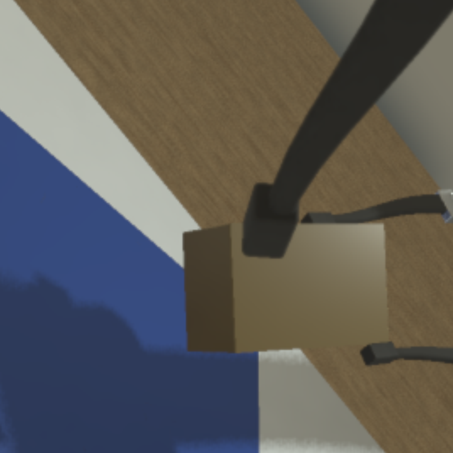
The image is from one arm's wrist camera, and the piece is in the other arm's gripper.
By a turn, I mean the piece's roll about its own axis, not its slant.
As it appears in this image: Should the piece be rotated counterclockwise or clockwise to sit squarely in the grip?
counterclockwise
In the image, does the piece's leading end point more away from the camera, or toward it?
toward
